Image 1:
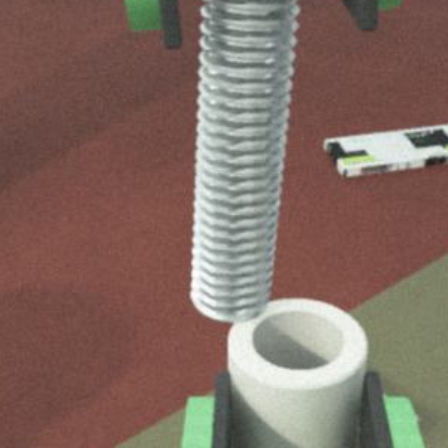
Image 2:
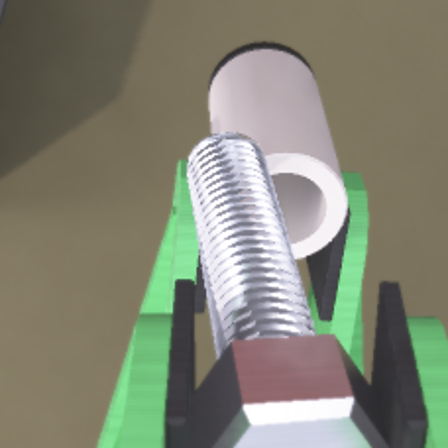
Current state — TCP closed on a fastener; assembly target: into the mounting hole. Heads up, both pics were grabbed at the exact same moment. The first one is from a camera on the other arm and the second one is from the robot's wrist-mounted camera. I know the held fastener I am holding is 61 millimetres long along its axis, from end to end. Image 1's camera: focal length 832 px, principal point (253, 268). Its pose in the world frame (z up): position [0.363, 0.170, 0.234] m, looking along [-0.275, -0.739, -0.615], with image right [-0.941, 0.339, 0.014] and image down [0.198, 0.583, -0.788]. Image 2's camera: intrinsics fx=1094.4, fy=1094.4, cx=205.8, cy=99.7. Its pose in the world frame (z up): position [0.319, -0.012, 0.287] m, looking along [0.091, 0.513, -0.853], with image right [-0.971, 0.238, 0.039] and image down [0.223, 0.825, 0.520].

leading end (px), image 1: (230, 300)
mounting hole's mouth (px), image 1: (297, 339)
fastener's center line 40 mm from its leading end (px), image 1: (248, 39)
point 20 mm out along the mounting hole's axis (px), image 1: (303, 219)
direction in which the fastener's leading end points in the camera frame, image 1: [-0.07, 0.82, 0.56]
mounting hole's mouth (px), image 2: (283, 209)
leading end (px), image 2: (225, 164)
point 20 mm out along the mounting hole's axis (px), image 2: (297, 292)
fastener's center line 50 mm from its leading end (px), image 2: (280, 404)
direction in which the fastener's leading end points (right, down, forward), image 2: [-0.10, -0.47, 0.88]
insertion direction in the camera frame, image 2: [-0.04, -0.47, 0.88]
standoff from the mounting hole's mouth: 0.9 mm
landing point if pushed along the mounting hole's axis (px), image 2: (225, 161)
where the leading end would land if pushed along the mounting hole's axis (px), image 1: (230, 305)

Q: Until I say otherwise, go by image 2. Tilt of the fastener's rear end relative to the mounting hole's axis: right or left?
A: right

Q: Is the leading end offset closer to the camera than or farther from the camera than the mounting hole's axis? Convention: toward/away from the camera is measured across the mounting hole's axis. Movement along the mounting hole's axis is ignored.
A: closer
